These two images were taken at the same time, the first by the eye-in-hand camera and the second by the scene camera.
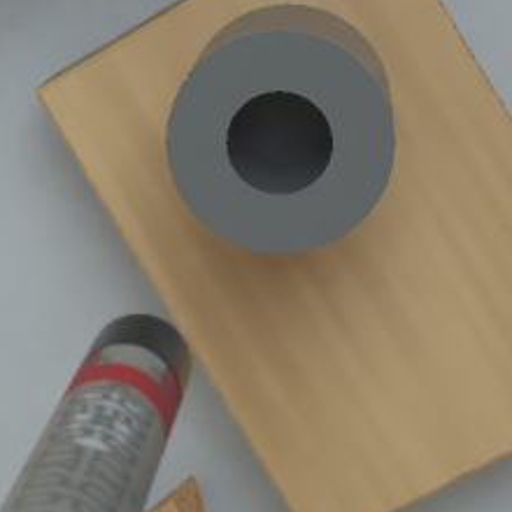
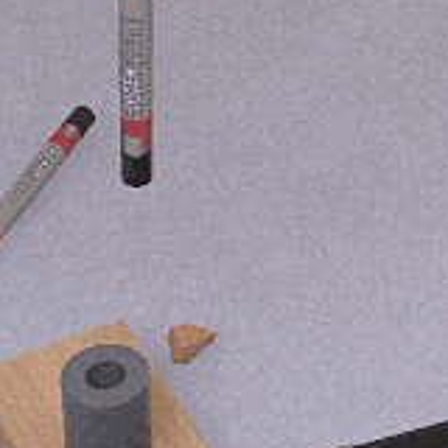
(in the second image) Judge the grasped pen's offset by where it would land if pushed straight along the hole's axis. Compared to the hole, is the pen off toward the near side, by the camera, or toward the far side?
Toward the far side, 7.8 mm.
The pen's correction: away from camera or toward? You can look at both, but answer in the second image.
Toward the camera.
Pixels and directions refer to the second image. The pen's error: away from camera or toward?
Away from the camera.
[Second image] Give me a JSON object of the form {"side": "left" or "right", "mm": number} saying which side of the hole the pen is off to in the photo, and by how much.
{"side": "right", "mm": 11.0}
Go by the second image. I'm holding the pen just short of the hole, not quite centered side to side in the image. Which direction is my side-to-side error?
Rightward.
